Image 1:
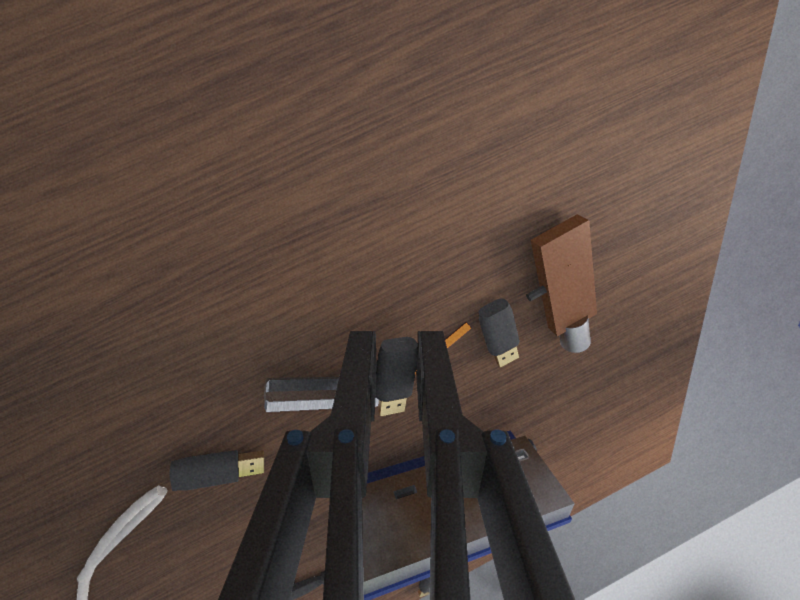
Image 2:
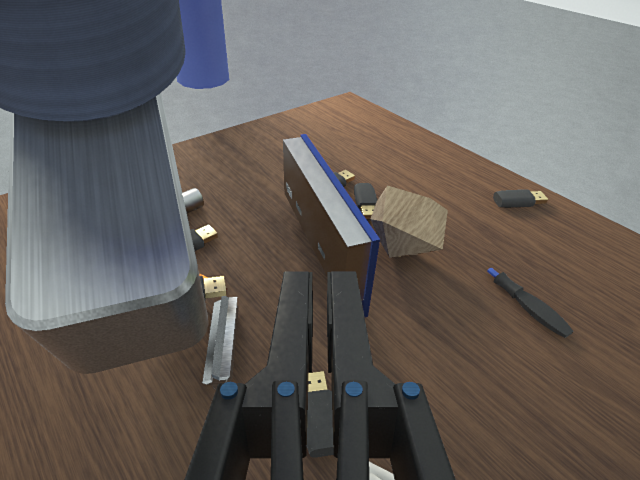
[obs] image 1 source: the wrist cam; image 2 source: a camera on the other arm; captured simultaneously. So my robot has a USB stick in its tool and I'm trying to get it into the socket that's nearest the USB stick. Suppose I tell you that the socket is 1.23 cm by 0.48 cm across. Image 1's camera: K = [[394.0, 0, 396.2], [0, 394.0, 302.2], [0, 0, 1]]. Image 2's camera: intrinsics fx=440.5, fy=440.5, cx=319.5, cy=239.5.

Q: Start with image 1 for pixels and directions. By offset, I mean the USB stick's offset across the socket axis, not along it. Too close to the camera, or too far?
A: Too far.
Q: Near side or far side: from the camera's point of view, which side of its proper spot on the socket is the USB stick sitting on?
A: Far side
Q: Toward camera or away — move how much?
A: 3 mm toward the camera.
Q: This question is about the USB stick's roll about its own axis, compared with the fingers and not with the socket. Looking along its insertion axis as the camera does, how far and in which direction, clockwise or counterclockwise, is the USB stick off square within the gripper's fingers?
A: It's 18° counterclockwise off square in the fingers.
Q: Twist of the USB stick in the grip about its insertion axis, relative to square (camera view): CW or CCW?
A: CCW
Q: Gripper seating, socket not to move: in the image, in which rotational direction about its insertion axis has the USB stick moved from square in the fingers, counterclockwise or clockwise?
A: Counterclockwise
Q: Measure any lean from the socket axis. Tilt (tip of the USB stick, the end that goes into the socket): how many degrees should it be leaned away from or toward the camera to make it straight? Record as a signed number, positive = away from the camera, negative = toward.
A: -2°
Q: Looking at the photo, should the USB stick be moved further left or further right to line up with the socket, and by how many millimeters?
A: Further right, 7 mm
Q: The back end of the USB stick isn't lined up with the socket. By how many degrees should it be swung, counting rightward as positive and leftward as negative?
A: -5°
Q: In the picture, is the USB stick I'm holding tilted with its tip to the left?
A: Yes
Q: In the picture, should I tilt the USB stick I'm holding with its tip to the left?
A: No
